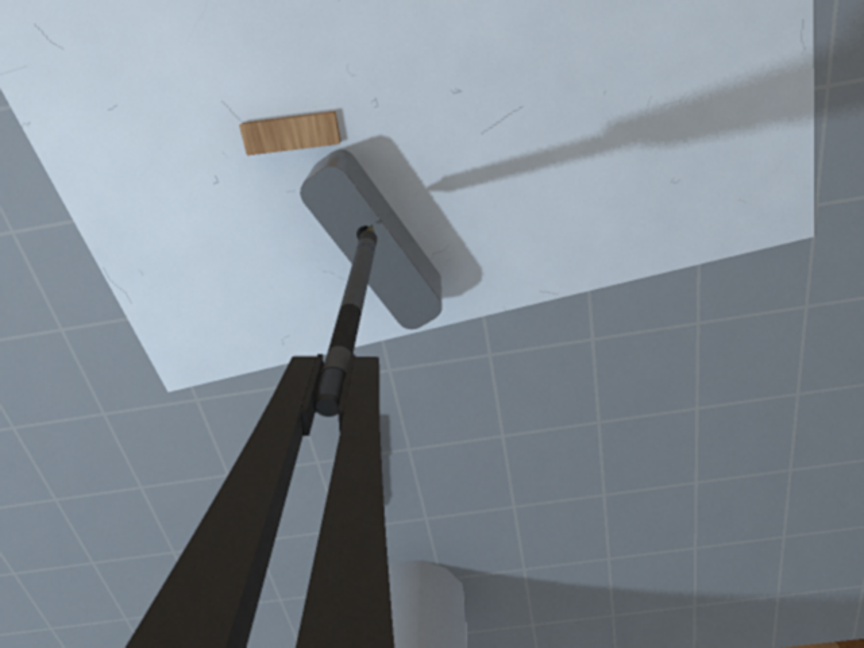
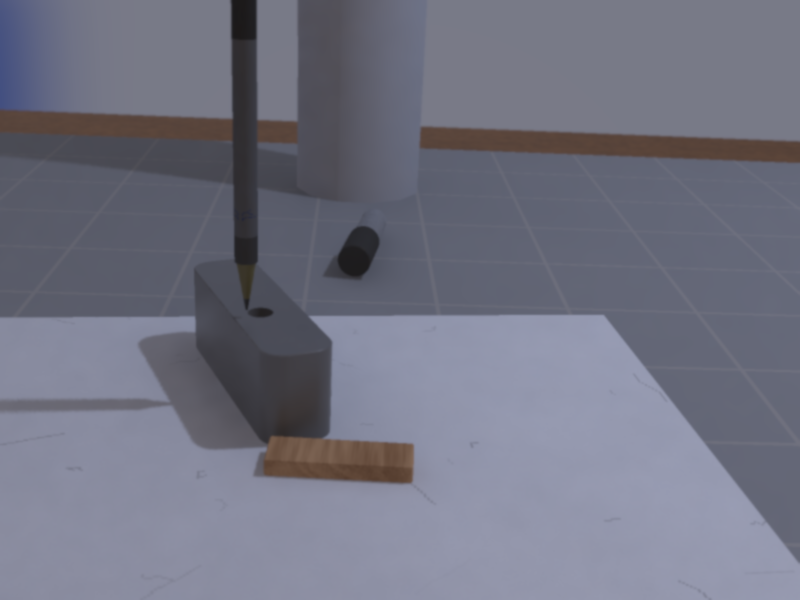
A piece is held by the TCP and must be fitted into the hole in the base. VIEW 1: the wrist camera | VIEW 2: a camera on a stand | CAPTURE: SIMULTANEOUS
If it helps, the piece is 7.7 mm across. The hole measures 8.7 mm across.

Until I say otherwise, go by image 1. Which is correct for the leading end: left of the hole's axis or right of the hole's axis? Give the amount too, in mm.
1.6 mm right

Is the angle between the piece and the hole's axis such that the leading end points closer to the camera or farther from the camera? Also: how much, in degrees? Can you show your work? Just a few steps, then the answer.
Leading end at x=371, y=225
50 mm back along its center line: x=361, y=268
If it were straight, that would be at x=361, y=268
The difference has a component of 0.0 px farther from the camera
At about 2.37 px/mm, that's 0.0 / 2.37 = 0.0 mm
Its back end leans asin(0.0 / 50) = 0° that way
Answer: 0°

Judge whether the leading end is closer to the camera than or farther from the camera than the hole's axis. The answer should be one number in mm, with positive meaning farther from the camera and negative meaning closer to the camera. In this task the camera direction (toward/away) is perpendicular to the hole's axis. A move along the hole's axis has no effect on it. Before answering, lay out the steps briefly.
Image 1: leading end at x=371, y=225, hole at x=365, y=234
Image 2: leading end at x=246, y=309, hole at x=260, y=312
Let g be the gap along the axis, d the offset away from image 1's camera, and s the offset to the right in image 1
s ≈ 1.6 mm
In image 1 it looks -4.7 mm out along the axis: 0.36 g + 0.93 d - 0.01 s = -4.7
In image 2 it looks 0.9 mm out along the axis: 0.92 g + 0.33 d + 0.2 s = 0.9
Solving: g = 2.8 mm, d = -6.1 mm
Answer: -6.1
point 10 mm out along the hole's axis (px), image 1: x=363, y=242
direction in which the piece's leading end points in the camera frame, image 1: [0.00, -0.47, 0.88]
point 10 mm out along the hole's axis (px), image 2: x=260, y=284
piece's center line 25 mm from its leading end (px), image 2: x=245, y=238
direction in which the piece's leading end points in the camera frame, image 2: [-0.05, 0.93, 0.37]
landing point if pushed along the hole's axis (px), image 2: x=246, y=317
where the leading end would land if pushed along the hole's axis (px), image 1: x=372, y=223
